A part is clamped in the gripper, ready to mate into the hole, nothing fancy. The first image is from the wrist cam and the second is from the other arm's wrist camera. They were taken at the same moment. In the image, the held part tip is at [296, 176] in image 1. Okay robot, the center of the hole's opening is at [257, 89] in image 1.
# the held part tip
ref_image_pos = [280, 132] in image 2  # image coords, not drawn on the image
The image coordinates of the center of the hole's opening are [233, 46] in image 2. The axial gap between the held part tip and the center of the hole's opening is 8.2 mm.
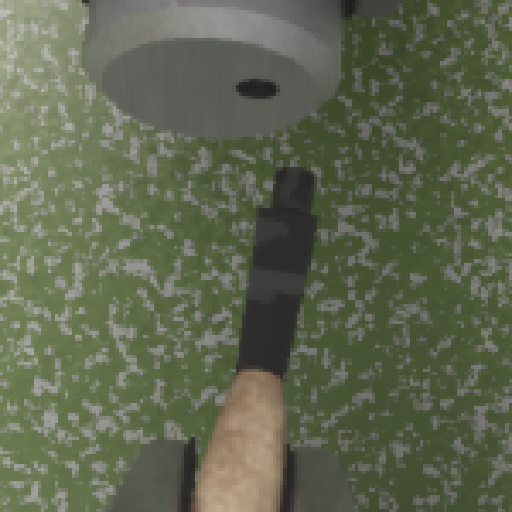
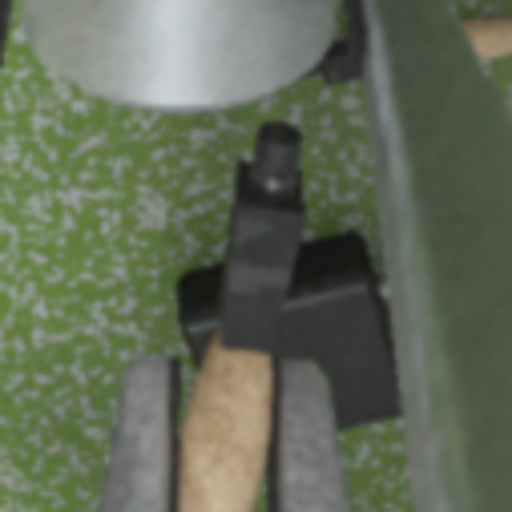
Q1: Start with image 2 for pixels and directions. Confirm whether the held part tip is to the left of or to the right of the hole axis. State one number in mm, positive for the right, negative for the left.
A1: 4

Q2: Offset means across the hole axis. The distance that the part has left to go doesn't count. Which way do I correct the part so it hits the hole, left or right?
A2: left
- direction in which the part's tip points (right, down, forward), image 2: [0.12, -0.92, -0.38]
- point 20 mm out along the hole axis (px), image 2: [226, 254]

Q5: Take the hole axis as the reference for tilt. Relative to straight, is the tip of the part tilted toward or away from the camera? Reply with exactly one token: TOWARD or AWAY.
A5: AWAY
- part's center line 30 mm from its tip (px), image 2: [226, 429]

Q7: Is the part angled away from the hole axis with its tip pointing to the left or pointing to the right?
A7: right

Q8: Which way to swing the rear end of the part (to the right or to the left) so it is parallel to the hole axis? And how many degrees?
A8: right, 7 deg
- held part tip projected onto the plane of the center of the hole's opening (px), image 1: [300, 93]
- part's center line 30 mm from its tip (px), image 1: [238, 493]
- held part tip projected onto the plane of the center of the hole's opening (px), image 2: [285, 44]
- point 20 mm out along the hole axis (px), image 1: [245, 295]

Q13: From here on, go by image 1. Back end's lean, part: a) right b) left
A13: b

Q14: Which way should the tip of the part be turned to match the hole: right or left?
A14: Left
